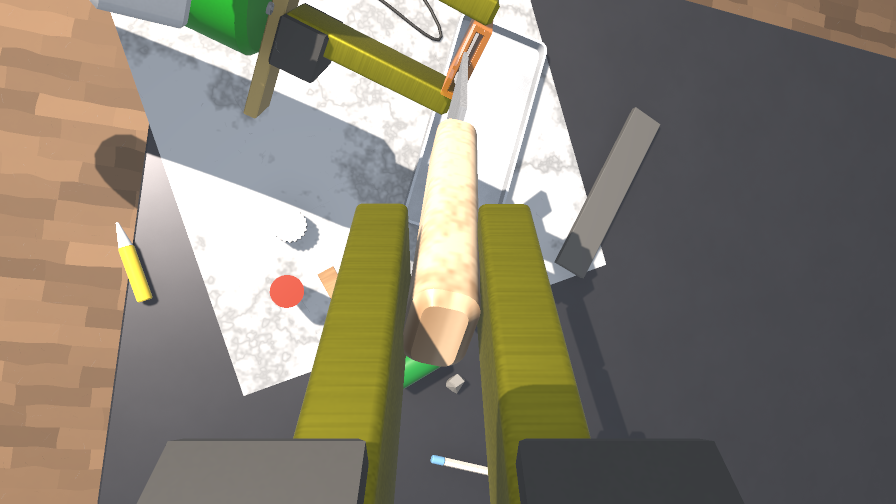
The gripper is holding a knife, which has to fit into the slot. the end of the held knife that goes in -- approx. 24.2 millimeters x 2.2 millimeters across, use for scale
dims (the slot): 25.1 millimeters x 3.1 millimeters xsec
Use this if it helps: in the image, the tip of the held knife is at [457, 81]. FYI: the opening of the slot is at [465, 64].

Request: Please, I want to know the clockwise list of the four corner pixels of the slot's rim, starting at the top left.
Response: [476, 32], [483, 36], [454, 94], [447, 91]
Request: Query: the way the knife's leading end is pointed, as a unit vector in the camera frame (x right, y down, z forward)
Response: [0.04, -0.57, 0.82]
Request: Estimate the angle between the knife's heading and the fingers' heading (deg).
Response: 2.7°
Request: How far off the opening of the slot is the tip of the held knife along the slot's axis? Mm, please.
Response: Can't tell exactly when looking along the axis: probably 0 to 14 mm. A look from the side would help.
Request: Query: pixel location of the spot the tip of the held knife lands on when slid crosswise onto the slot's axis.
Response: [465, 65]
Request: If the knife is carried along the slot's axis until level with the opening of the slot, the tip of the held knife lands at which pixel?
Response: [458, 81]
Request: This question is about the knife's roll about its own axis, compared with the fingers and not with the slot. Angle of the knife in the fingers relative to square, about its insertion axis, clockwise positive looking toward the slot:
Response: +13.4°
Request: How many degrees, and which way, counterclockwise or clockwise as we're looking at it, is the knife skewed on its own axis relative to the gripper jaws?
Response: 13.4 degrees clockwise
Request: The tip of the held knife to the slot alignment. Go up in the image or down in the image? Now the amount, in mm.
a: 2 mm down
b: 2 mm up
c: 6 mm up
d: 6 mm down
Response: c
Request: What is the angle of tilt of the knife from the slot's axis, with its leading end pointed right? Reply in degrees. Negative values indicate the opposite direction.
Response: -3.0
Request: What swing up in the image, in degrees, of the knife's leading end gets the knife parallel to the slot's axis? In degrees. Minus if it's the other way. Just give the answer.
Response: -1.4
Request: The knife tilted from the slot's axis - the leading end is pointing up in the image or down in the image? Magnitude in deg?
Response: Up, 1.4°
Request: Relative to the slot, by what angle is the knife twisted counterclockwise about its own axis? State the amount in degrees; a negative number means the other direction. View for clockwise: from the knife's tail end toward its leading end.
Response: 12.0
